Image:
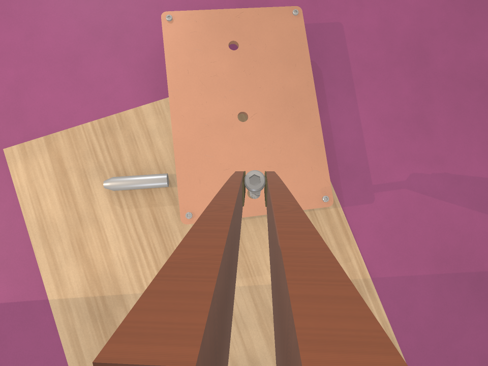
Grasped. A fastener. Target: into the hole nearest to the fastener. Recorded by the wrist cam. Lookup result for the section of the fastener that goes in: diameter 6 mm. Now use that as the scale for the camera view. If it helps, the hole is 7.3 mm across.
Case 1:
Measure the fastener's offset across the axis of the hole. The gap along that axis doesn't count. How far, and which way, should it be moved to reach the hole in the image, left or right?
2.8 mm right

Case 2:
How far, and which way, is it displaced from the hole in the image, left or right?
2.8 mm left

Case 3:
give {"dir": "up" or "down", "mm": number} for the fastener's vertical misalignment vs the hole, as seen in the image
{"dir": "down", "mm": 3.0}

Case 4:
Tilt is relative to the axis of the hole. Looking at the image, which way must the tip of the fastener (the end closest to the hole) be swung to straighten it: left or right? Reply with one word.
left

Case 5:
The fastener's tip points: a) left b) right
b

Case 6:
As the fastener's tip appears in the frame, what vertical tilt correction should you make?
Tip tilted up

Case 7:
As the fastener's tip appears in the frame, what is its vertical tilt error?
Tip tilted down
